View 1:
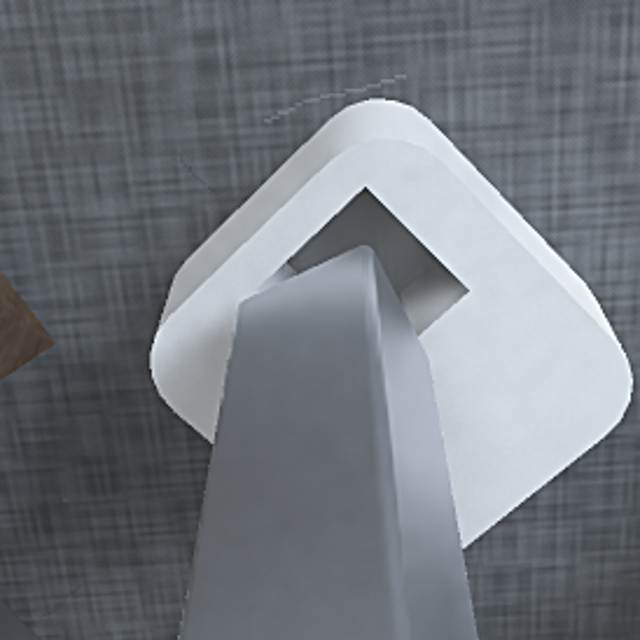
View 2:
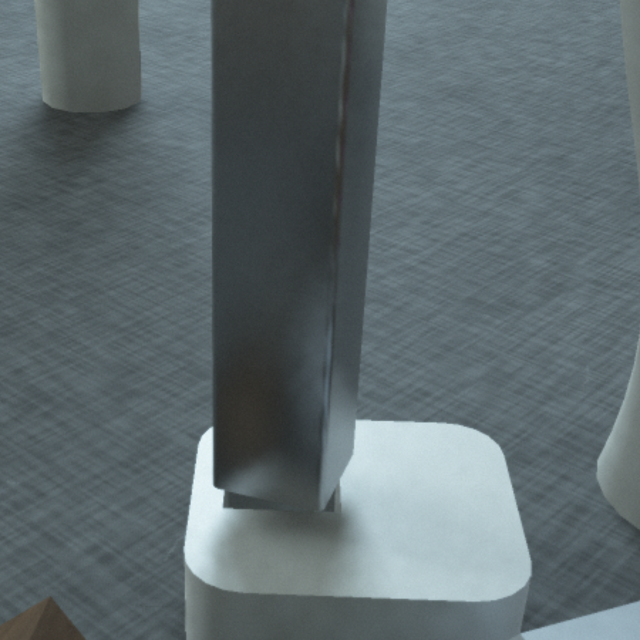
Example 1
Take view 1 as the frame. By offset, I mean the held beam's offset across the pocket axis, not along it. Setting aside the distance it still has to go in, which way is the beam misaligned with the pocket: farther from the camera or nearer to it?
Farther

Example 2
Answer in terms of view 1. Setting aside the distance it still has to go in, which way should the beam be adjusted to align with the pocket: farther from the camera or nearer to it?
Nearer

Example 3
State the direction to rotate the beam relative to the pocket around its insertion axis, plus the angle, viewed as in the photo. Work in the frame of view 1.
counterclockwise, 18°

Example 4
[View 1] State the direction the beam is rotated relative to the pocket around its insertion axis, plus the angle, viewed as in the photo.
clockwise, 18°

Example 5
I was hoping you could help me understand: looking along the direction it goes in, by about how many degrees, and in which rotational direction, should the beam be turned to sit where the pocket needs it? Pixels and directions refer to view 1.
18° counterclockwise

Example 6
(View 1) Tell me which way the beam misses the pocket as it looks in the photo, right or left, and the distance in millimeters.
Left, 4.2 millimeters
